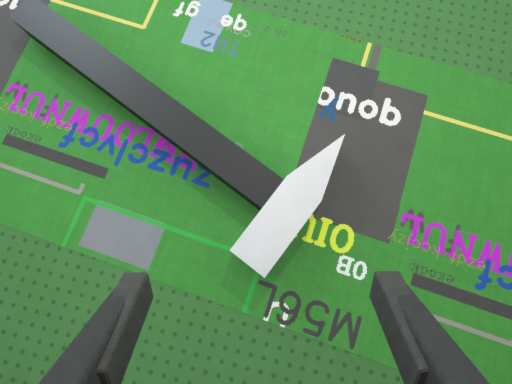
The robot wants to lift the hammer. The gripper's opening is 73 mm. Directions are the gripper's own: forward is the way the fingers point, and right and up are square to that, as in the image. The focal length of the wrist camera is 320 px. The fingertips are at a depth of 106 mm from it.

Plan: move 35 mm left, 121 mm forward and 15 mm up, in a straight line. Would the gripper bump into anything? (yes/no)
no

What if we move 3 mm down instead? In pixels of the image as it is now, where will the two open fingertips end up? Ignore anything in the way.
(152, 291) and (369, 290)

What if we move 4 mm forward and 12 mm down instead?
(160, 303) and (362, 302)

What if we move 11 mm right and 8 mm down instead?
(188, 301) and (401, 300)

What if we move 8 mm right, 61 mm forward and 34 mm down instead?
(208, 248) and (341, 247)

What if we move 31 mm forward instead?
(173, 229) and (347, 228)

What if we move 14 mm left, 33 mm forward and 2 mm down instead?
(143, 231) and (313, 230)

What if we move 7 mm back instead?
(145, 301) and (378, 300)
